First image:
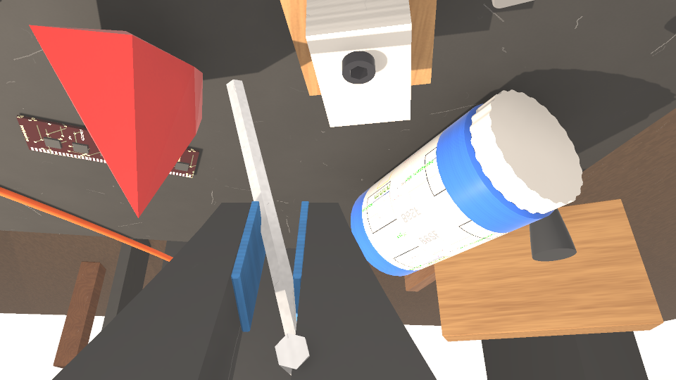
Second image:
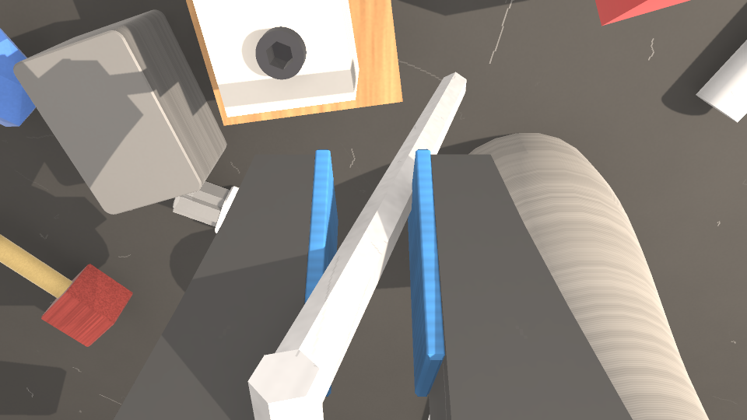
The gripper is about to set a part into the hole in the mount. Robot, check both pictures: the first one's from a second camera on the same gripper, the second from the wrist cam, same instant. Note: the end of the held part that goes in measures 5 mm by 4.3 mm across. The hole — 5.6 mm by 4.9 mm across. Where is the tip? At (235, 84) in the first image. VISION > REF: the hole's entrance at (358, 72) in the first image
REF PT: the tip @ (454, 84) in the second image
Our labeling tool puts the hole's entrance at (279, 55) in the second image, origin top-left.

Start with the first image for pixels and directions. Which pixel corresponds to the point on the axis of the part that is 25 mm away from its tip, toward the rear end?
(253, 159)

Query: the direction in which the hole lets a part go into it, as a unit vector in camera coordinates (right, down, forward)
[-0.01, -0.89, 0.46]

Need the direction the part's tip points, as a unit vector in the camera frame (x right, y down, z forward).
[-0.29, -0.84, 0.45]

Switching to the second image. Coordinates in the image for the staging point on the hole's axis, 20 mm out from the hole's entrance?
(259, 86)

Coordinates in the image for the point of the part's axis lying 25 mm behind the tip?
(427, 135)

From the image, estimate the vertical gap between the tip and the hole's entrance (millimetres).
7.1

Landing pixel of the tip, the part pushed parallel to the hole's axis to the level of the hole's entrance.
(450, 73)

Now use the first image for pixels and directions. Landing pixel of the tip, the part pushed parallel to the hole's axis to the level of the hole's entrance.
(237, 65)

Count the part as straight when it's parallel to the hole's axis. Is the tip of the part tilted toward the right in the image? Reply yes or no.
no

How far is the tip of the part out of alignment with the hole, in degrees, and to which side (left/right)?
16 degrees, left

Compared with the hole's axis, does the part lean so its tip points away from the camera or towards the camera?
Away

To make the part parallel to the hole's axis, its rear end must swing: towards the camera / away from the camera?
Away

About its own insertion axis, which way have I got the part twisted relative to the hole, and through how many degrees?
Clockwise, through 8 degrees.

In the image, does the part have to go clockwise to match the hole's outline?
No.

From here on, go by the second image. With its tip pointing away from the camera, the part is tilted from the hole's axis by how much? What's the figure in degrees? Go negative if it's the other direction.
-2
